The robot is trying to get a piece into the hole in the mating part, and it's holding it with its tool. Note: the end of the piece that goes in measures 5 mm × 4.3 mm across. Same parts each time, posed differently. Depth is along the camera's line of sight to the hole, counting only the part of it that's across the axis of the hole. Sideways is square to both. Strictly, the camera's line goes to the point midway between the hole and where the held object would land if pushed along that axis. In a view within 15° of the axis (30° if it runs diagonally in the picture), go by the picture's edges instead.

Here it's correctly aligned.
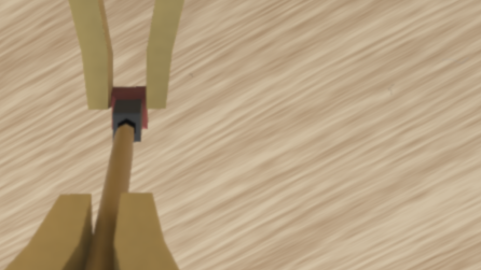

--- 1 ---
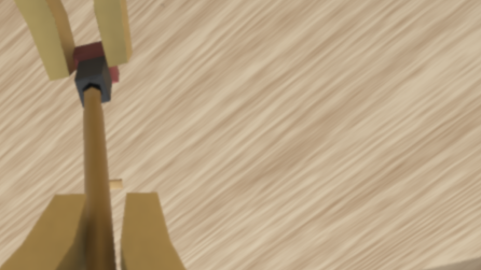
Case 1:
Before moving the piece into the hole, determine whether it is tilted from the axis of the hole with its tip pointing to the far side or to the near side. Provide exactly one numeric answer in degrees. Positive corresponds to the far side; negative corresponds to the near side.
-0.7
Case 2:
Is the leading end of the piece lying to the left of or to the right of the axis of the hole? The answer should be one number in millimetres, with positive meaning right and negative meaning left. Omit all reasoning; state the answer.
0.1
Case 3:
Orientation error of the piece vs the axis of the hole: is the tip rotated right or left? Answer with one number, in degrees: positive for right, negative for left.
-5.3
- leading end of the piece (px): (92, 95)
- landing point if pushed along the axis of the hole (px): (92, 91)

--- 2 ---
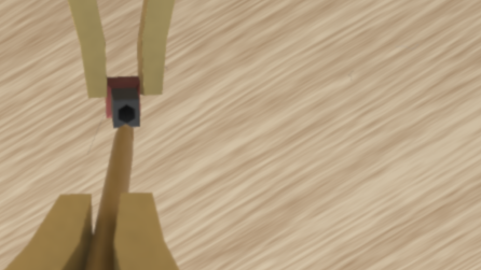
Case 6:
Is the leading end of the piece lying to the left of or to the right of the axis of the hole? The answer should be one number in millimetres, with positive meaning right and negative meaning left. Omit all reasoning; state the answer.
-1.3
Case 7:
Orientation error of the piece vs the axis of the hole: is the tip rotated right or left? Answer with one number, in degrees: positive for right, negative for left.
7.2
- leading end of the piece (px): (125, 132)
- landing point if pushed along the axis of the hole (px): (122, 118)

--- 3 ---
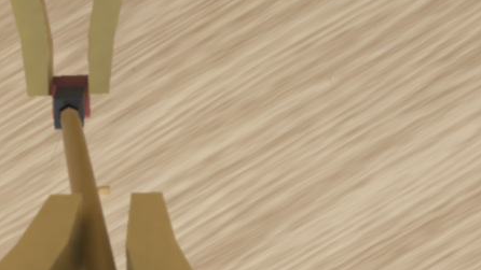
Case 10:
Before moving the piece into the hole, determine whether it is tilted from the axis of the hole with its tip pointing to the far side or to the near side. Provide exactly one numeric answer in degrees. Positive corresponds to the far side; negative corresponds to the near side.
-6.2
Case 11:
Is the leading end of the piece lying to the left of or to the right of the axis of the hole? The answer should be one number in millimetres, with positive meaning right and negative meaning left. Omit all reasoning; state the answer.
0.2
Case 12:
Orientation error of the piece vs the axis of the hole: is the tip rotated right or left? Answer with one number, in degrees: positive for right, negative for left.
-8.0
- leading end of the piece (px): (69, 115)
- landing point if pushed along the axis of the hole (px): (69, 114)

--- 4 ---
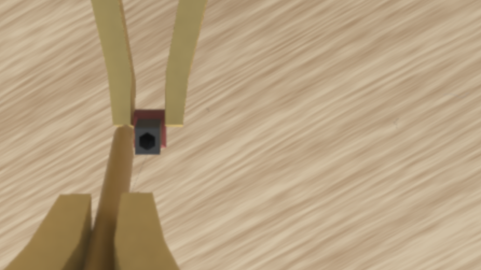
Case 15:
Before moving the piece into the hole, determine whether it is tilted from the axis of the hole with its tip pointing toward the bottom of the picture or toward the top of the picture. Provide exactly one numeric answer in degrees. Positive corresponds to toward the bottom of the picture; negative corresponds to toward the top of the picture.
-7.1
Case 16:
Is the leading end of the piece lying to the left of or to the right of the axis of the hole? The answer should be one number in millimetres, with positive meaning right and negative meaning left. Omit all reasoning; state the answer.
-4.5
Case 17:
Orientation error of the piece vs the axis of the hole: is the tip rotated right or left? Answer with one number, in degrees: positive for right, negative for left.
-2.0
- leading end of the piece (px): (125, 132)
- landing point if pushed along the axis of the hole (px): (132, 117)

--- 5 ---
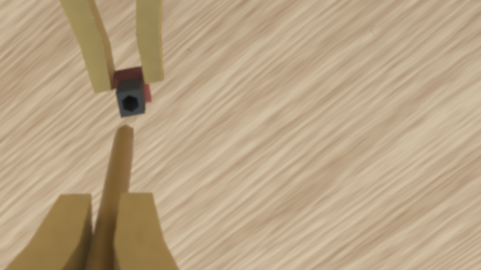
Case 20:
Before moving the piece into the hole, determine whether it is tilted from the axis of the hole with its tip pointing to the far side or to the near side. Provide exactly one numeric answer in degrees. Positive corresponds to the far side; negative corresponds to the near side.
1.0
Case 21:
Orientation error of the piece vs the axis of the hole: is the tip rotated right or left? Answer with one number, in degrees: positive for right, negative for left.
0.3
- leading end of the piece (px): (125, 132)
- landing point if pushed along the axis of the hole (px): (130, 102)

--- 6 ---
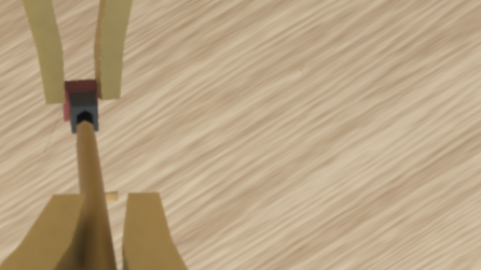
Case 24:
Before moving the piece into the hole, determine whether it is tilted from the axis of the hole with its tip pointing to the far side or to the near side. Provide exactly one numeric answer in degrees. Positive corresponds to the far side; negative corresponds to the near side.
0.5
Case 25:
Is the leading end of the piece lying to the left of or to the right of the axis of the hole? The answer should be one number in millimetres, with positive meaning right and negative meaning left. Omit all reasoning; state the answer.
-0.8
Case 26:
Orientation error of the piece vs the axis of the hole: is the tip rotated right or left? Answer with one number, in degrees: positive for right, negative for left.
2.4
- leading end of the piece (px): (84, 129)
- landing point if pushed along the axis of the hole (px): (80, 111)

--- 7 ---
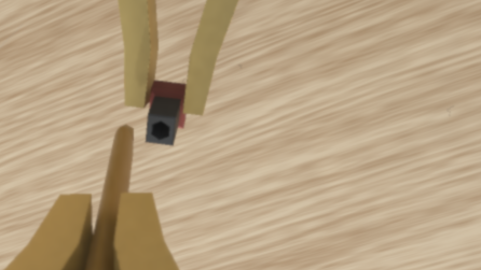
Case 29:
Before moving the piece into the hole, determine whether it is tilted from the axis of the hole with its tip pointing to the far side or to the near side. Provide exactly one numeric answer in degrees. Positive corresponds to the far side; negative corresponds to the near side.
7.7
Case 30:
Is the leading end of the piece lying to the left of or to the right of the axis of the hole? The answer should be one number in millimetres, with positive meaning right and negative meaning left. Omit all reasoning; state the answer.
-8.5
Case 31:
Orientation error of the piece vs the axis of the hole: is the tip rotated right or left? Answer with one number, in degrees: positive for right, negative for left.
-5.4
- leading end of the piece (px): (125, 132)
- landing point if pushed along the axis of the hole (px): (126, 131)
